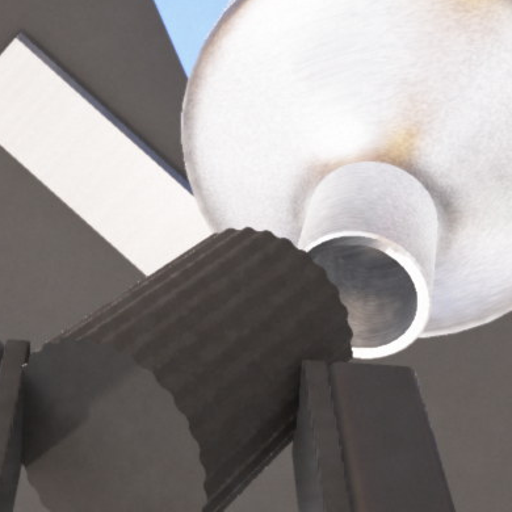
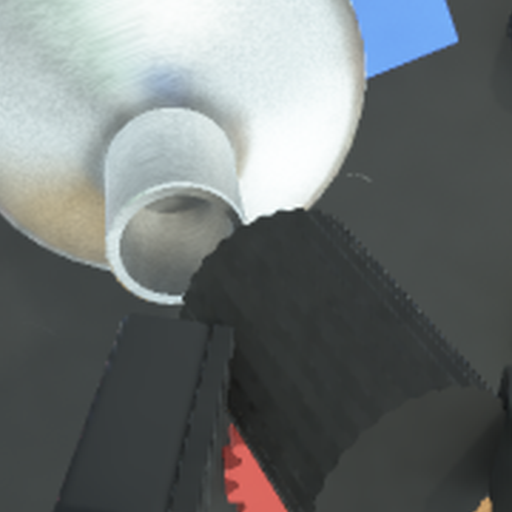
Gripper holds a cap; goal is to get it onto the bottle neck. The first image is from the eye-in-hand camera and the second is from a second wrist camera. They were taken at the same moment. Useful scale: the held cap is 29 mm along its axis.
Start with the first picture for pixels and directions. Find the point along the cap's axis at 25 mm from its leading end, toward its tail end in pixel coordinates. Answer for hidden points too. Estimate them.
(127, 432)
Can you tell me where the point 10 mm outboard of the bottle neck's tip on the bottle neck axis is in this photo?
(349, 347)
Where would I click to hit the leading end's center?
(261, 322)
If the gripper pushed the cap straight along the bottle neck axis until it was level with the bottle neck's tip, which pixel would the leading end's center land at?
(274, 281)
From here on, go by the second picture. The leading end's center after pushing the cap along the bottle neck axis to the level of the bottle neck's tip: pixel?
(261, 248)
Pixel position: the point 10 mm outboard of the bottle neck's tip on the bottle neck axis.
(183, 298)
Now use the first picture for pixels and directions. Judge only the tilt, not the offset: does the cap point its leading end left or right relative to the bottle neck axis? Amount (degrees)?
Right, 20°
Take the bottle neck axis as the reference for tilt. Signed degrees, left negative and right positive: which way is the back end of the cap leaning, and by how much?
-20°
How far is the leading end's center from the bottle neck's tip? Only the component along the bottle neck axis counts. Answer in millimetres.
8.7 mm
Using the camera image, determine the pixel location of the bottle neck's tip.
(358, 297)
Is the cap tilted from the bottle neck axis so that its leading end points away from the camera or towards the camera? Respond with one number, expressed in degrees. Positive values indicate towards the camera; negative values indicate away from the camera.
-1
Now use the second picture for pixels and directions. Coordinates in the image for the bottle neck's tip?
(178, 246)
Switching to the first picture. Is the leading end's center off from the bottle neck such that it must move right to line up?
Yes
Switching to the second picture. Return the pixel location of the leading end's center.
(270, 292)
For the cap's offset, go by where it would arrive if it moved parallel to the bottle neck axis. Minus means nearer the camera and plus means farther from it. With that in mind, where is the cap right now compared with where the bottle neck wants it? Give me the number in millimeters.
+2.3 mm
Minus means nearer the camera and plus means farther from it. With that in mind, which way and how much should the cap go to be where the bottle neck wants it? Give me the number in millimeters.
-2.3 mm
